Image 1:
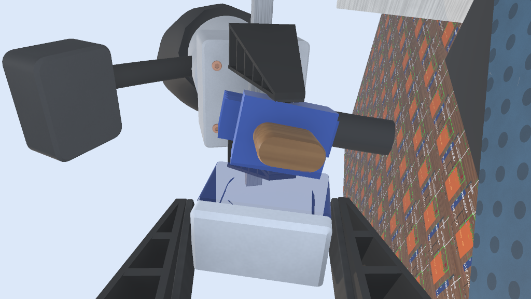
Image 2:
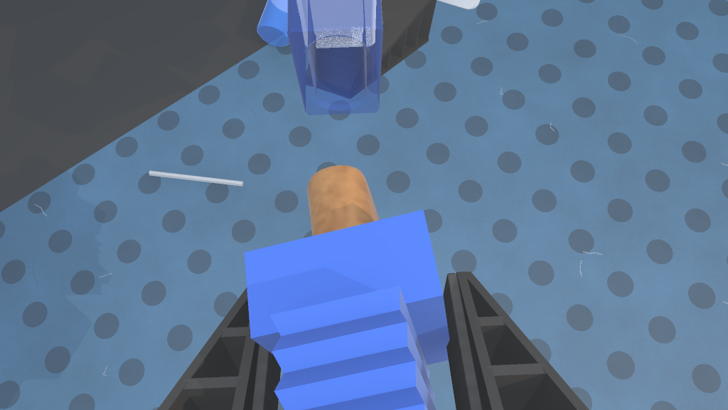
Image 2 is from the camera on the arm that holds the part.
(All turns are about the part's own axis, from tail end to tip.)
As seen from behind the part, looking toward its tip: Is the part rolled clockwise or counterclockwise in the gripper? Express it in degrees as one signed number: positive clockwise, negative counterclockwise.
-10
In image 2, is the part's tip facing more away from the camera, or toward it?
away
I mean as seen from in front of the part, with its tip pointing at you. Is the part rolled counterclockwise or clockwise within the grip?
clockwise
